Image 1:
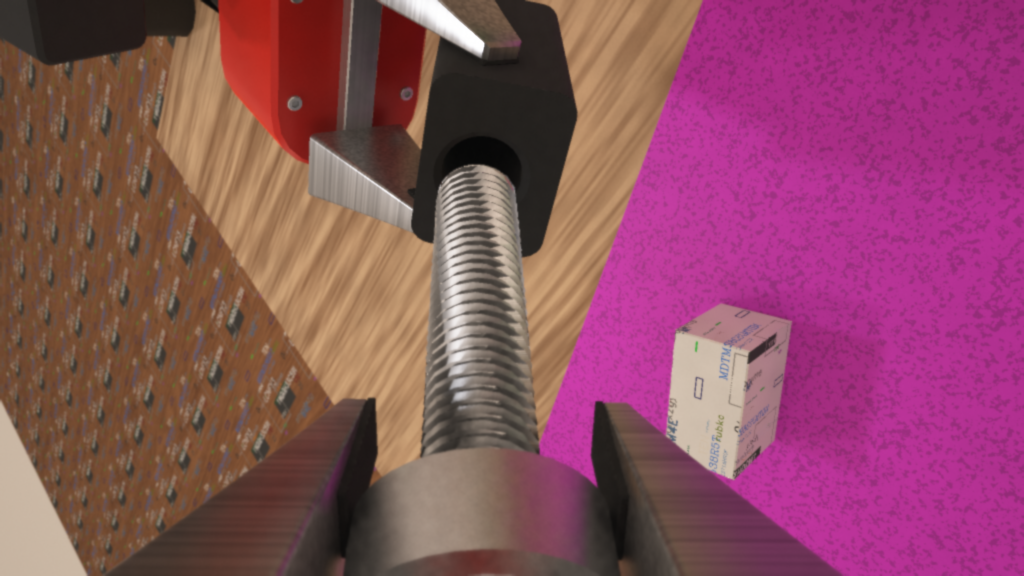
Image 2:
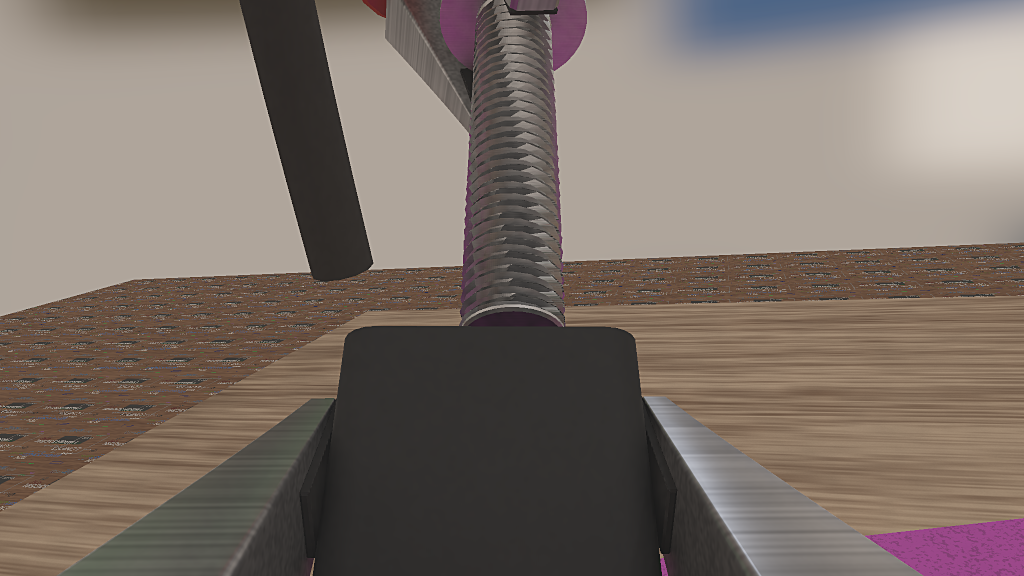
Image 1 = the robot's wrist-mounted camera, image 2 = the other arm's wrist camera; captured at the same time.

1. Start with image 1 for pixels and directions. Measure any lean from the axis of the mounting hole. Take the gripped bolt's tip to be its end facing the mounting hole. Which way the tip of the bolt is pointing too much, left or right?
It points too much to the left.
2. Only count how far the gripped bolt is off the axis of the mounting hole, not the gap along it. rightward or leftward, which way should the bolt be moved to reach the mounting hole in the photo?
rightward
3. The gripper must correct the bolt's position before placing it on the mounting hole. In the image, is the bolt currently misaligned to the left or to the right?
To the left
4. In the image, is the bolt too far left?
Yes
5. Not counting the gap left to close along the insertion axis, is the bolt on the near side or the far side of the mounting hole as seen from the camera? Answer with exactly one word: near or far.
far
